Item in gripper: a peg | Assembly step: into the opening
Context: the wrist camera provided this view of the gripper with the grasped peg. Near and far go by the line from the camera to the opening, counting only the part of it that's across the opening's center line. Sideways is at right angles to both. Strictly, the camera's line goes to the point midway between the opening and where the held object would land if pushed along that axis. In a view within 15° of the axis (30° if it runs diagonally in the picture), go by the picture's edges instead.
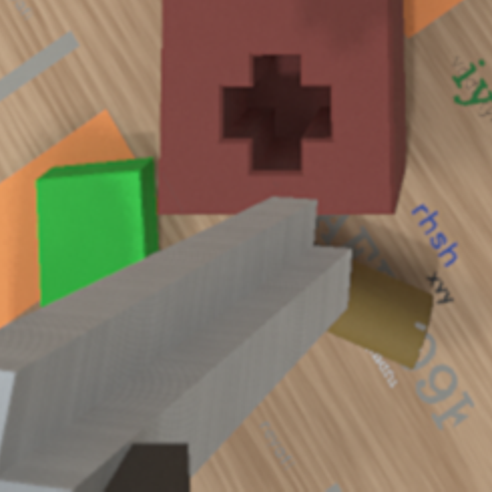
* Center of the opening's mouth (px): x=276, y=113
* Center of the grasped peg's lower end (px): x=287, y=272
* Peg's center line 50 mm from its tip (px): x=192, y=344
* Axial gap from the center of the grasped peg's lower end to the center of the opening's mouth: 56 mm
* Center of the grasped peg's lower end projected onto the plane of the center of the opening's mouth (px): x=334, y=167
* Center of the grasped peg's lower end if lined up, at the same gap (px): x=213, y=200
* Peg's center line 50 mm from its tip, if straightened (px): x=215, y=437
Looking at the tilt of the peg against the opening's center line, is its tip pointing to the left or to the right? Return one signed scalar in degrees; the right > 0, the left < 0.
13
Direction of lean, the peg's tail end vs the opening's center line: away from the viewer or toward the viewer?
Toward
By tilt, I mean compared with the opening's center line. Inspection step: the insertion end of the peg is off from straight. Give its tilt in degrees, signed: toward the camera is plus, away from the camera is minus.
-11°
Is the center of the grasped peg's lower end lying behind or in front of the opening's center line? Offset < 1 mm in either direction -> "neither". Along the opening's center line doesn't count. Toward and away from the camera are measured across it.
Behind
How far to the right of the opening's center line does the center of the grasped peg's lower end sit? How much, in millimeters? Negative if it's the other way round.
25
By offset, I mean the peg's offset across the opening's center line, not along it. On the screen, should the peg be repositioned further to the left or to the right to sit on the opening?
It should be repositioned further to the left.
